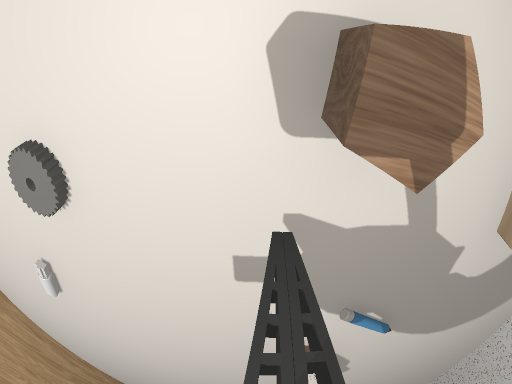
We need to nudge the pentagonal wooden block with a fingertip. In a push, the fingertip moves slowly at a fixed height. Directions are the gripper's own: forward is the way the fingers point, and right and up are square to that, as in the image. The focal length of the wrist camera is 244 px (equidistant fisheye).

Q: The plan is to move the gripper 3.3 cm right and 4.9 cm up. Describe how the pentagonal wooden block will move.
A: It slides along with almost no turn.

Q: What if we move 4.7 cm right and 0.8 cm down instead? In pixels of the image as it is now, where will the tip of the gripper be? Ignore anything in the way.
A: (375, 247)

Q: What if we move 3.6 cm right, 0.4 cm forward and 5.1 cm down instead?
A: (334, 292)

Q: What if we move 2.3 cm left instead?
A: (227, 234)

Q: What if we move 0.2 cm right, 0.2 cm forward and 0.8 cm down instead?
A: (284, 245)
